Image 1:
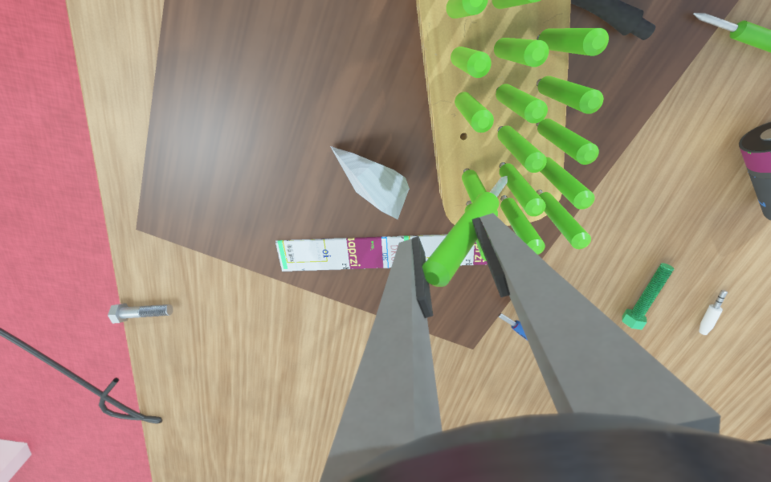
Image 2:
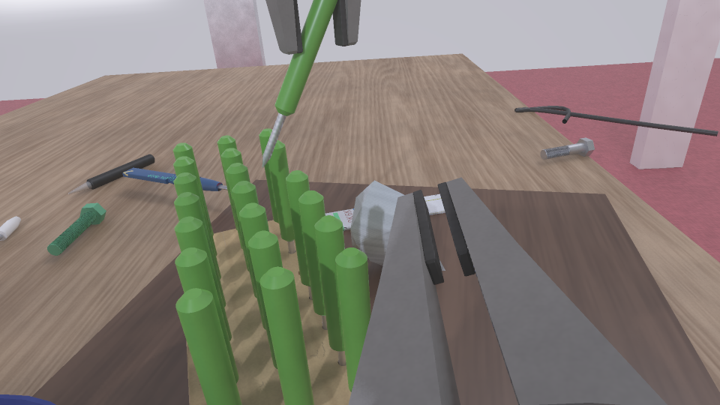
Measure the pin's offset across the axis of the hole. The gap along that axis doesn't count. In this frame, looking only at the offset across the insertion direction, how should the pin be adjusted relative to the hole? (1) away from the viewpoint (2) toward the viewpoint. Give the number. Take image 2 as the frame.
2

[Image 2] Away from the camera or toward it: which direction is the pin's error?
Away from the camera.

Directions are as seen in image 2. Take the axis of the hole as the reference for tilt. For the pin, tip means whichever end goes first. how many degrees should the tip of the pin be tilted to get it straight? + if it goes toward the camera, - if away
-4°

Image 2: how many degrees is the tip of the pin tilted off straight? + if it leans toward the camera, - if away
+4°

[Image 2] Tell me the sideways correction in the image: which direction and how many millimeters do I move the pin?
Right, 9 mm

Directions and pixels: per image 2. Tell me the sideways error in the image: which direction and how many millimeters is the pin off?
Left, 9 mm

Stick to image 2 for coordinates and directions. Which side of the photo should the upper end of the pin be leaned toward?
The left.

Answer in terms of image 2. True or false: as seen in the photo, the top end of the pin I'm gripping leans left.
False

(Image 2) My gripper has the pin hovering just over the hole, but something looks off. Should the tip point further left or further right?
Further right.
